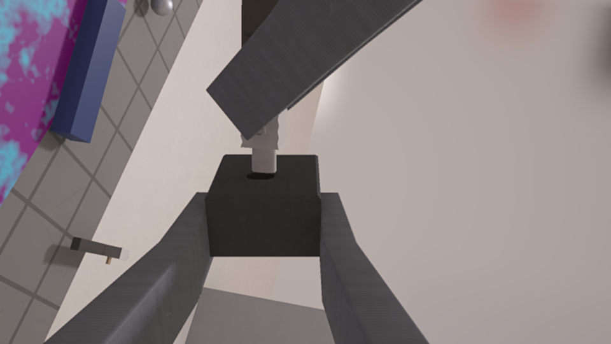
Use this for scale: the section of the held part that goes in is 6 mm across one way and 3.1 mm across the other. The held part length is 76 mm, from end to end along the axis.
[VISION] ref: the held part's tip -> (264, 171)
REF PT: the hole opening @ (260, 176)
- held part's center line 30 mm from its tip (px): (264, 44)
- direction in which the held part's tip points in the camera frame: [-0.03, 0.97, 0.22]
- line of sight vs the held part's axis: 78°
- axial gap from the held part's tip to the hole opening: 0 mm
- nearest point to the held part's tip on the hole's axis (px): (260, 174)
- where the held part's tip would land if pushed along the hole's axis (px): (264, 173)
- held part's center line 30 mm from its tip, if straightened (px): (259, 45)

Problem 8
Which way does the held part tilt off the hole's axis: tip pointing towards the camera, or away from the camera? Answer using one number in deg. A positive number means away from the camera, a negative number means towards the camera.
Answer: -11

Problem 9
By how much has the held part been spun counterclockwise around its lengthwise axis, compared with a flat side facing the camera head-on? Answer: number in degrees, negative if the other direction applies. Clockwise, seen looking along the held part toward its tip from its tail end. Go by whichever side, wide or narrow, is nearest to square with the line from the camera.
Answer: -19

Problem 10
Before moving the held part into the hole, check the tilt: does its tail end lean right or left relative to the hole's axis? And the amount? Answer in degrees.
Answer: right, 2°

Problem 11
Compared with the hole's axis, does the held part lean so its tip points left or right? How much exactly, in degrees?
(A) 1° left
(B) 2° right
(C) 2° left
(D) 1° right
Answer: C

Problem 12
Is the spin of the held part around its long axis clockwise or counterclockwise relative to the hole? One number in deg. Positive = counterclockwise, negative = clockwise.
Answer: -14

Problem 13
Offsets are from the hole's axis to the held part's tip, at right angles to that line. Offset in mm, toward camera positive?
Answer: -2 mm

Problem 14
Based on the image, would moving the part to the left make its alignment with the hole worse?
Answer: No
